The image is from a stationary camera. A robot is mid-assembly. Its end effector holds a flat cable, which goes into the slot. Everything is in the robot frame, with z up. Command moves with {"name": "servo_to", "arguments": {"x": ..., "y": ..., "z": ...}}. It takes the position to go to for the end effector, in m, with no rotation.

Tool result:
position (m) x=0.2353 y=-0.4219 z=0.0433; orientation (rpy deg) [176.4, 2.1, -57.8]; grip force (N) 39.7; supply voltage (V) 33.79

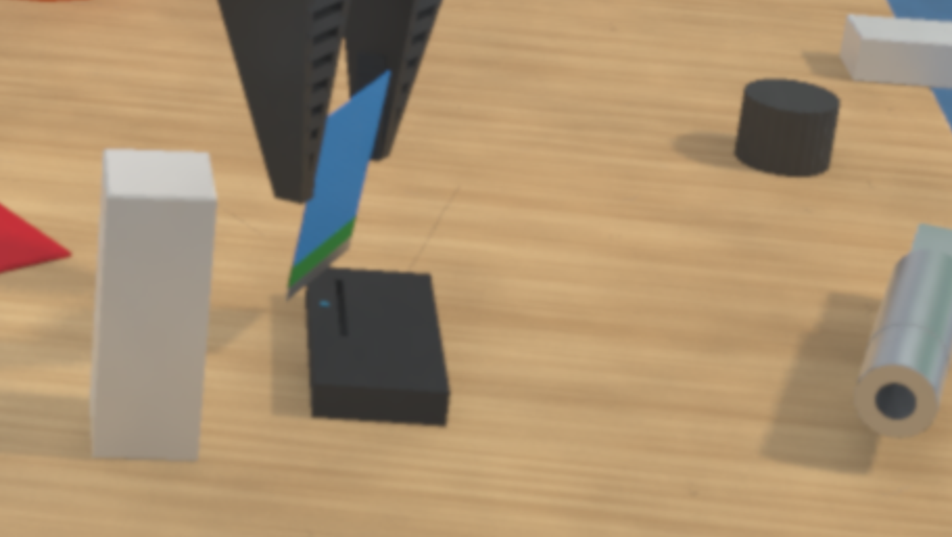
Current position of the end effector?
x=0.2353 y=-0.4219 z=0.0433
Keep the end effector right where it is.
{"name": "servo_to", "arguments": {"x": 0.2353, "y": -0.4219, "z": 0.0433}}
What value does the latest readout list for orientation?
[176.4, 2.1, -57.8]
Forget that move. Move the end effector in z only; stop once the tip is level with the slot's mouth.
{"name": "servo_to", "arguments": {"x": 0.2353, "y": -0.4219, "z": 0.0355}}
